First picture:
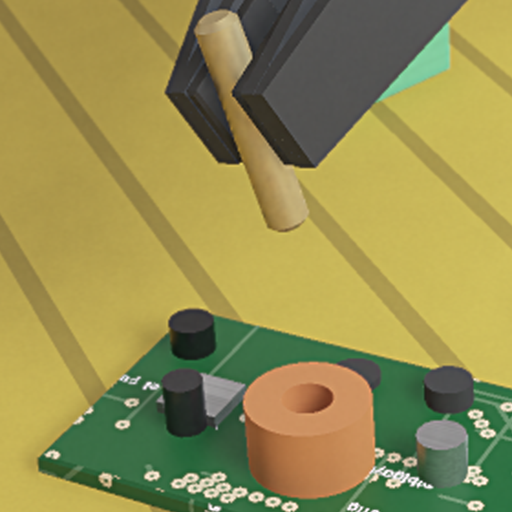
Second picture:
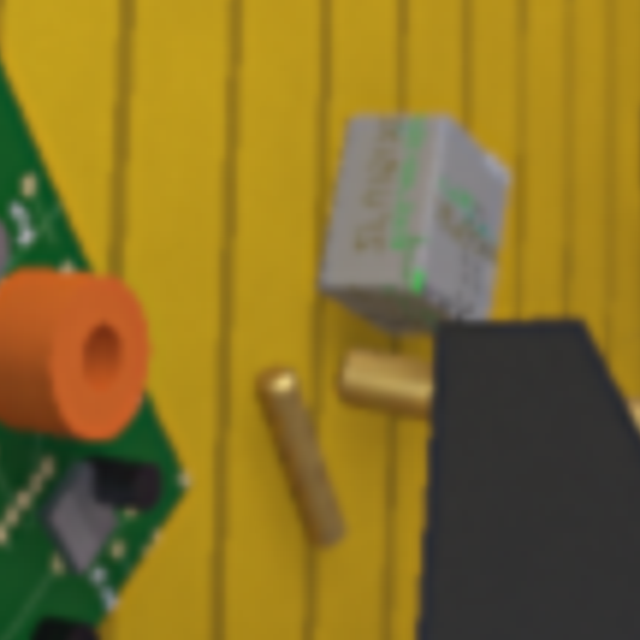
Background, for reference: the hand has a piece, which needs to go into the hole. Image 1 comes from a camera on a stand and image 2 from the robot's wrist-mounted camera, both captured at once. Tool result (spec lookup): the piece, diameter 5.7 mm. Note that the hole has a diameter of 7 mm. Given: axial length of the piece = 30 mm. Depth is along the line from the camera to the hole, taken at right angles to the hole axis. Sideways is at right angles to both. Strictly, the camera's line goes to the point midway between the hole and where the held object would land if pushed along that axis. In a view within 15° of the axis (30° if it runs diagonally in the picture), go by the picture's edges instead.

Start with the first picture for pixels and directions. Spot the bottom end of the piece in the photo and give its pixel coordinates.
(289, 224)
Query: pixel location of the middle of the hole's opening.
(307, 398)
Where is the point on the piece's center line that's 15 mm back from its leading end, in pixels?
(252, 122)
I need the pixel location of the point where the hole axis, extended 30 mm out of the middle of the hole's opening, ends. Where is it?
(292, 202)
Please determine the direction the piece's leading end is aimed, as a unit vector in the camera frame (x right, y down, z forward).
[0.32, 0.88, 0.36]
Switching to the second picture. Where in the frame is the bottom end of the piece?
(341, 374)
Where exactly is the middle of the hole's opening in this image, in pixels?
(102, 357)
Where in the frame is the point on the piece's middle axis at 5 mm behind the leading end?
(392, 384)
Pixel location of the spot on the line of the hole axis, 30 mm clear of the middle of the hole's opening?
(364, 380)
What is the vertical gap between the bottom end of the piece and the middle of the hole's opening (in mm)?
27.1
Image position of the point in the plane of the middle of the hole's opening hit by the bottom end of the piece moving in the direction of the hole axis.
(107, 354)
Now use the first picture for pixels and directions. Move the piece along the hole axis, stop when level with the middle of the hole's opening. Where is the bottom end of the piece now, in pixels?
(303, 401)
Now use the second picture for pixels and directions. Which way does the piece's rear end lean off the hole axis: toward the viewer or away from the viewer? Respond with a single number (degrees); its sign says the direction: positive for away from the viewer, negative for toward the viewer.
13
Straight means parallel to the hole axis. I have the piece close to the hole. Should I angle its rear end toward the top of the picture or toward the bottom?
Top
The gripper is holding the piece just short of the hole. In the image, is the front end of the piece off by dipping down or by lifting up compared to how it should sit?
up
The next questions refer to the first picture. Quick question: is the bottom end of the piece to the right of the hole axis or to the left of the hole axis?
Left
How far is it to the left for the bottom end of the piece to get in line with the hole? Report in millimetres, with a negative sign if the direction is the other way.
-0.6
